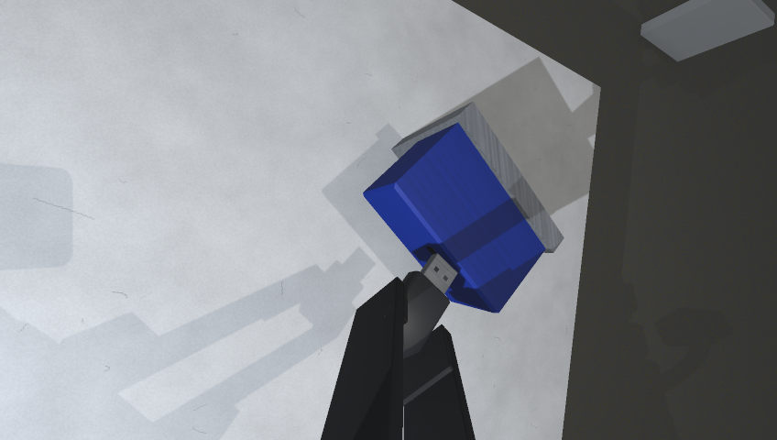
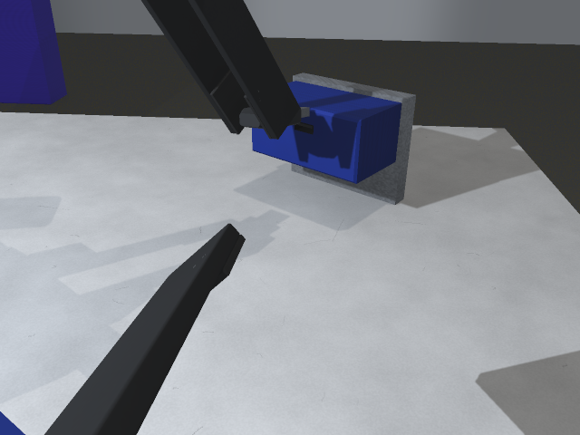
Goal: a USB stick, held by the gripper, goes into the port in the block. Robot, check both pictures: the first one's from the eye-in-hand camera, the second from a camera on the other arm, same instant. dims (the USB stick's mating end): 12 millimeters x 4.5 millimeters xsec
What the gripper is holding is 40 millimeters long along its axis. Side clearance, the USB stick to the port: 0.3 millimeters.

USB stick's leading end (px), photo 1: (445, 263)
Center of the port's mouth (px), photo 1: (437, 257)
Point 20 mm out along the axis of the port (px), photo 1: (407, 291)
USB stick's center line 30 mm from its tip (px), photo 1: (404, 324)
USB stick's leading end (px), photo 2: (300, 111)
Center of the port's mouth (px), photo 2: (303, 127)
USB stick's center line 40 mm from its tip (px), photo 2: (249, 120)
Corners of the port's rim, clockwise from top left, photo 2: (294, 120), (313, 125), (313, 134), (294, 129)
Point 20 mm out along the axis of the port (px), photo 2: (279, 137)
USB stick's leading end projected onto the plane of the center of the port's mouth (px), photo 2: (303, 109)
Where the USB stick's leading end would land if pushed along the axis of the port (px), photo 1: (449, 258)

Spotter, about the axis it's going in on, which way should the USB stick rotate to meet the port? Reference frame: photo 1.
Clockwise

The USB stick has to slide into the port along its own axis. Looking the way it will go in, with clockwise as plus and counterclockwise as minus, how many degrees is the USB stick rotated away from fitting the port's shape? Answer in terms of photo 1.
-7.2°

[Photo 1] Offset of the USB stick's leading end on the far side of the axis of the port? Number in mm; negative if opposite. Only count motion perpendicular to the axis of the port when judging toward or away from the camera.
-9

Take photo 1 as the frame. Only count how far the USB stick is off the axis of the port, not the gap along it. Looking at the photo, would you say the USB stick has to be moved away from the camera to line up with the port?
Yes

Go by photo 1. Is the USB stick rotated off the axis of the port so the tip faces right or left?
Left

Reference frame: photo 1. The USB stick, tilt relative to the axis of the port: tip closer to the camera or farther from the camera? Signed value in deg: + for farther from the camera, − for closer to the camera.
5.3

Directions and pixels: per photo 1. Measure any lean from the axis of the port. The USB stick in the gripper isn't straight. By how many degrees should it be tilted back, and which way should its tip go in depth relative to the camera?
5.3°, tip toward the camera
